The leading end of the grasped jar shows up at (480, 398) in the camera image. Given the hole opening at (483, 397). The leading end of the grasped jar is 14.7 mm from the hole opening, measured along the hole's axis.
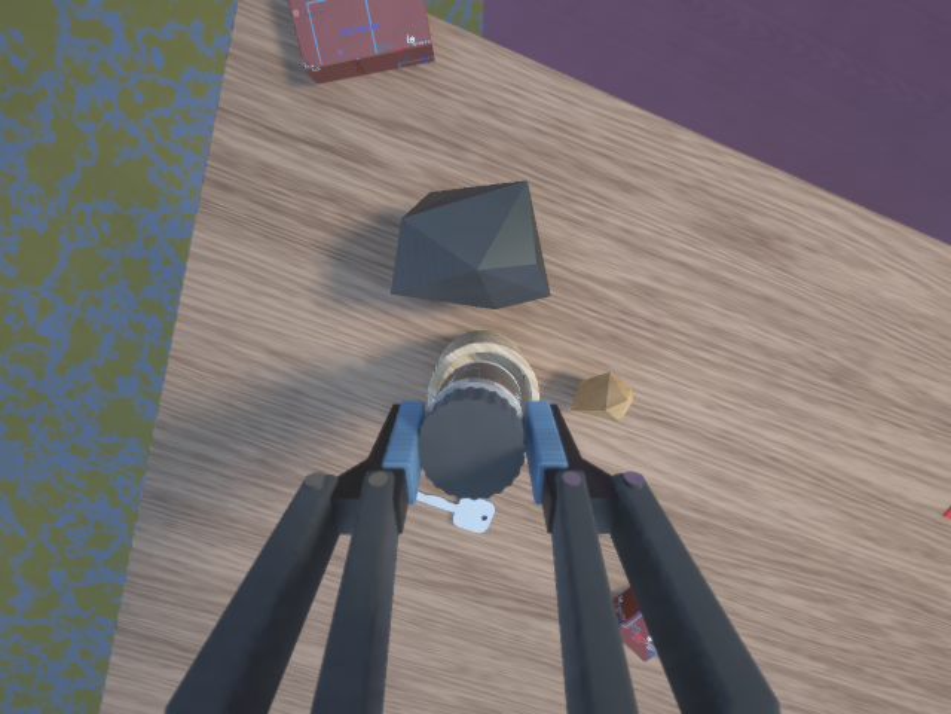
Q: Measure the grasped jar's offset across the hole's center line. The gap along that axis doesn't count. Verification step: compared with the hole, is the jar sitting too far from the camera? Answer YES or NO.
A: NO
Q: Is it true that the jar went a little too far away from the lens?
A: No
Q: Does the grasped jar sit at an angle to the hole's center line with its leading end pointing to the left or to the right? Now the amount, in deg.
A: 4.2° right
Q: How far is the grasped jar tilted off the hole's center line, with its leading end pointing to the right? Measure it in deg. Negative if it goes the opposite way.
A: +4.2
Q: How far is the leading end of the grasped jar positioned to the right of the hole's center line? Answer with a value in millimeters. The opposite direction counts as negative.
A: -1.2
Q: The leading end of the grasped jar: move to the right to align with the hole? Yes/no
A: yes
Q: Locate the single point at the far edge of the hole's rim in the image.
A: (485, 440)
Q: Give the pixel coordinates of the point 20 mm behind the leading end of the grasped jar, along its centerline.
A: (477, 415)
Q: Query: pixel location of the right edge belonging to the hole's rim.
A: (529, 395)
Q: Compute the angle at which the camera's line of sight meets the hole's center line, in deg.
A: 18.0
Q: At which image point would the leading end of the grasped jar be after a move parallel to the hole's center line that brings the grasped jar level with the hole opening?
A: (480, 388)
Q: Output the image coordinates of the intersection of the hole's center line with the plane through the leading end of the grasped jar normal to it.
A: (484, 408)
